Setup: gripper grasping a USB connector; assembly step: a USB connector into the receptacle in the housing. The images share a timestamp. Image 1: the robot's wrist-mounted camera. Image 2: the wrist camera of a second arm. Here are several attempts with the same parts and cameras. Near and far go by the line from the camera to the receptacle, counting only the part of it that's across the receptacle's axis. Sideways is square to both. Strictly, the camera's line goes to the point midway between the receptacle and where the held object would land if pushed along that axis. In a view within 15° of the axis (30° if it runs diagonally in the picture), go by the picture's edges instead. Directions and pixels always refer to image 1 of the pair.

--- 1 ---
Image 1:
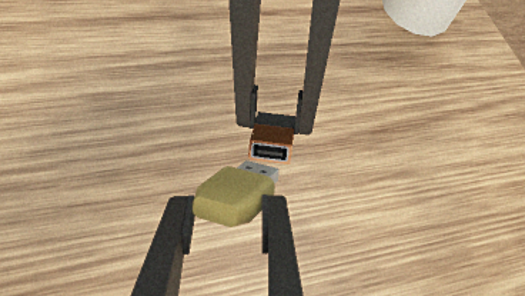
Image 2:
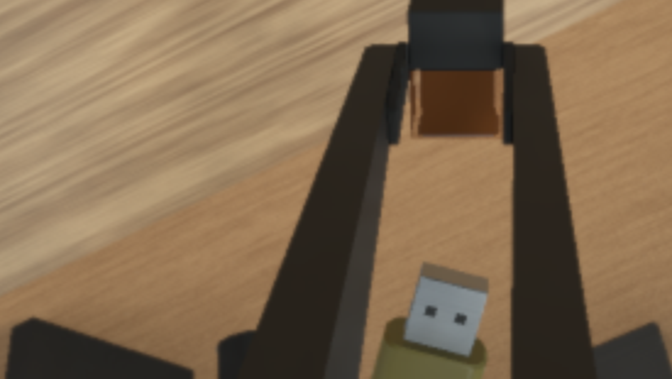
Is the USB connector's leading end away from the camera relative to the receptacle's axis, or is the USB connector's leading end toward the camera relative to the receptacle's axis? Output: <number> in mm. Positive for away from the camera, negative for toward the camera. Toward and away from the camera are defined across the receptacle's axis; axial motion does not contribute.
-7

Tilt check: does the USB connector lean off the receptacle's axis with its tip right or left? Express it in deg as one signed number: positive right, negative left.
17

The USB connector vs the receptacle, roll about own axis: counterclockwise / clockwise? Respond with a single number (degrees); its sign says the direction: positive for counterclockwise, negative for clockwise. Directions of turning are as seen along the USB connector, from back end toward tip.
1

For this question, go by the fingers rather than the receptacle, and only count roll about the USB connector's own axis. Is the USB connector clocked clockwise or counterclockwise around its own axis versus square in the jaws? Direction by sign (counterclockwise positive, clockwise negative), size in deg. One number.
-7

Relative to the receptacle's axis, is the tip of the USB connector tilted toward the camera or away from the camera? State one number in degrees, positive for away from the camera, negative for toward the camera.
8

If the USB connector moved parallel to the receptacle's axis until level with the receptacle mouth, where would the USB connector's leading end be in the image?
(270,134)

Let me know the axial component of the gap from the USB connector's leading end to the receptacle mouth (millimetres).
25 mm

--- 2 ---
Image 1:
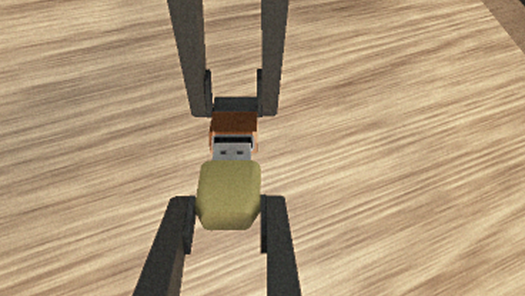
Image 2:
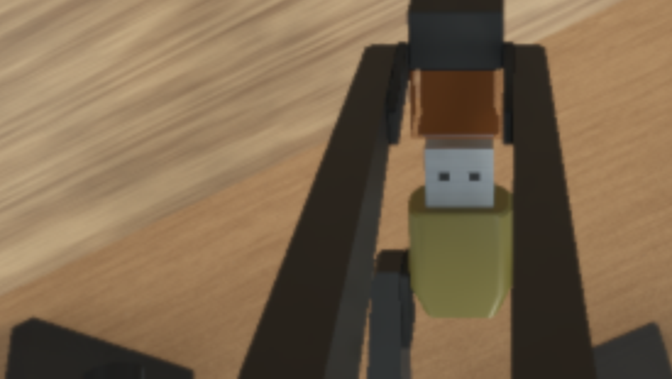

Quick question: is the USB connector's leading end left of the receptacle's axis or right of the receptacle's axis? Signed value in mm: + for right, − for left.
0

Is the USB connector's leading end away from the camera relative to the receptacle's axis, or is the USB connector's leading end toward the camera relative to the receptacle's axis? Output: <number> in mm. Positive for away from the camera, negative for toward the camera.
0

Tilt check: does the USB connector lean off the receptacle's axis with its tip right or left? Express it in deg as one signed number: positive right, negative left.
0

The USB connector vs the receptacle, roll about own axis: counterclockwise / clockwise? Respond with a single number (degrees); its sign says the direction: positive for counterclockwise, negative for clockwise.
0

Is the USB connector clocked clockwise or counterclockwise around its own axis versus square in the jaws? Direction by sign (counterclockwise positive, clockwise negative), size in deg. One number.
0

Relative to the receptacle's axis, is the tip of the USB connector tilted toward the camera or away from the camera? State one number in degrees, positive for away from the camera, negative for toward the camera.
0

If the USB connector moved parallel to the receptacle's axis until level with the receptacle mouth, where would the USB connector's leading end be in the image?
(233,142)

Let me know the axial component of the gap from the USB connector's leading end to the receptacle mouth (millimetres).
3 mm

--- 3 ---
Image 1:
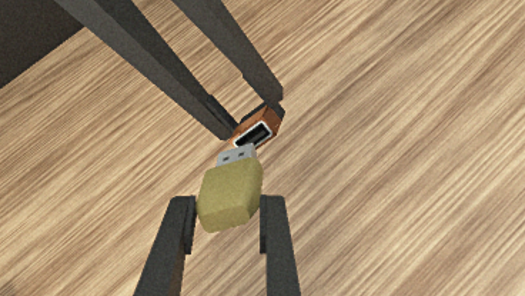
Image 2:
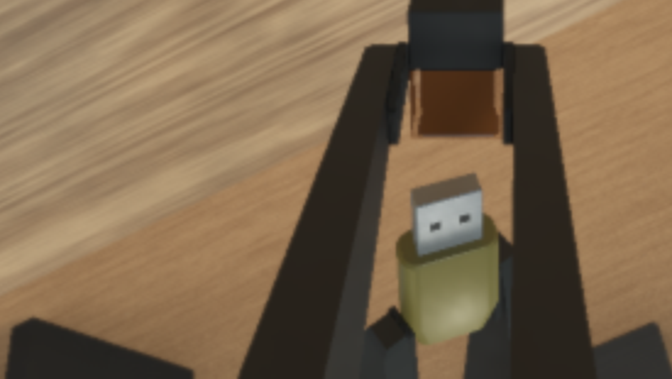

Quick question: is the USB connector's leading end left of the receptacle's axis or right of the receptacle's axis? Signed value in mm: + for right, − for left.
-2

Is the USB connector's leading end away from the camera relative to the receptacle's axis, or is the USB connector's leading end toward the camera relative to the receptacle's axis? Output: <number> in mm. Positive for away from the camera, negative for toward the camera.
2

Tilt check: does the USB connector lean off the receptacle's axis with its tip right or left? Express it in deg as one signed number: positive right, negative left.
-8

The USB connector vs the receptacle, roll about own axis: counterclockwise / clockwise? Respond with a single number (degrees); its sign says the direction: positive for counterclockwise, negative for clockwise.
-19

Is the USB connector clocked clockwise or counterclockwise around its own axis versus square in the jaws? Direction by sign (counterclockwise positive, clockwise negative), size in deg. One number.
20

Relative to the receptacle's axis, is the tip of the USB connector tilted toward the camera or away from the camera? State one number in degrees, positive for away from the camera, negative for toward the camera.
-5

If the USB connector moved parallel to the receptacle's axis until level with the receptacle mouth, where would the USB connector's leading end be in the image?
(245,139)

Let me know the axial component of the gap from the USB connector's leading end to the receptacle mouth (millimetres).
12 mm

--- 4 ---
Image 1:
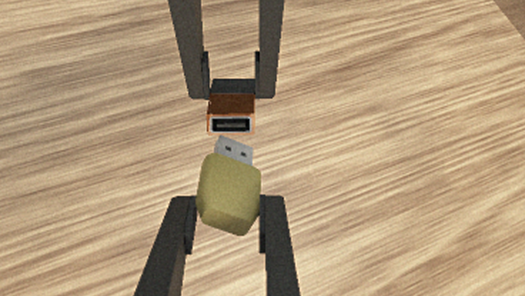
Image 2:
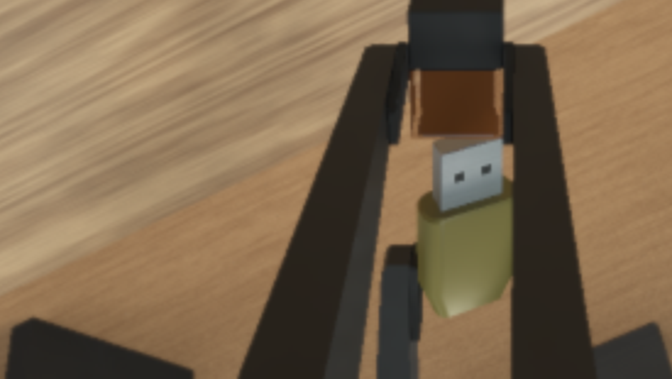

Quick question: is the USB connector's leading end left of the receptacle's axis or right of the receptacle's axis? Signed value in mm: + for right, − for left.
2

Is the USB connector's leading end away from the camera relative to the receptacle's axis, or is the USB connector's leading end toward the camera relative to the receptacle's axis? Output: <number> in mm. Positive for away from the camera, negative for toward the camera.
4

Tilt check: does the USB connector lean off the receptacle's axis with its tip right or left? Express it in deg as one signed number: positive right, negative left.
1

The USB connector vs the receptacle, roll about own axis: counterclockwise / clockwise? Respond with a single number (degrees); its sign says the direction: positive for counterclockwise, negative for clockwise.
-25

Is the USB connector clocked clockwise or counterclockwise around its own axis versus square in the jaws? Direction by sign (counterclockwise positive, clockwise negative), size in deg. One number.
-25

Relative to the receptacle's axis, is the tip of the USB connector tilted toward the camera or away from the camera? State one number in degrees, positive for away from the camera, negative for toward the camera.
-1

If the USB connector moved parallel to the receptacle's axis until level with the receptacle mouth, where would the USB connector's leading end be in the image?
(235,135)

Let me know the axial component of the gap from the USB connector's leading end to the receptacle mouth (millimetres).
6 mm

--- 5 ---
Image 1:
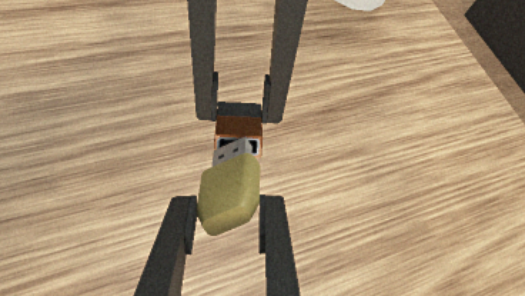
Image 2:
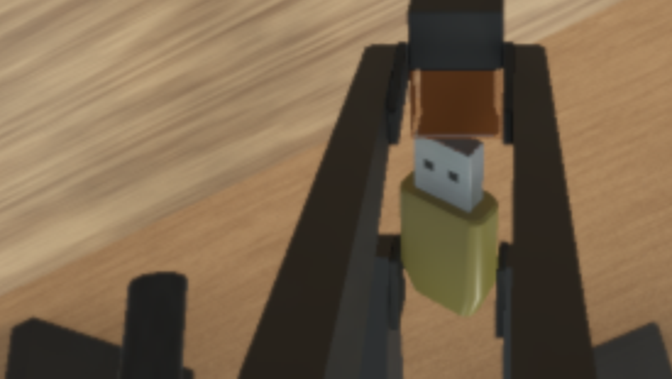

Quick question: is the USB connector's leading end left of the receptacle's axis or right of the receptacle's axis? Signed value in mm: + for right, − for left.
-2

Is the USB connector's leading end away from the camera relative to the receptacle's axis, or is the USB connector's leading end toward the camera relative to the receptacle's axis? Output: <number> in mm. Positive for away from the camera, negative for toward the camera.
0

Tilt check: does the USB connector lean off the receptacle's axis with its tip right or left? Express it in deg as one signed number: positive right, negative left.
1

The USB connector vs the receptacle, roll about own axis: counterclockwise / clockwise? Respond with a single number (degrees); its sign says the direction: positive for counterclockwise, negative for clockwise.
31

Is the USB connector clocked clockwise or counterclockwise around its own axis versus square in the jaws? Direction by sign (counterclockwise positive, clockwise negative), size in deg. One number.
27

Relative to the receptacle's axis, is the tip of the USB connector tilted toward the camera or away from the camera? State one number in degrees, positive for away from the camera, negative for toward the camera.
-3

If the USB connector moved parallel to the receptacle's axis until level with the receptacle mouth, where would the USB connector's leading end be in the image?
(232,145)

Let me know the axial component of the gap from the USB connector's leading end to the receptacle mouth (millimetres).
2 mm
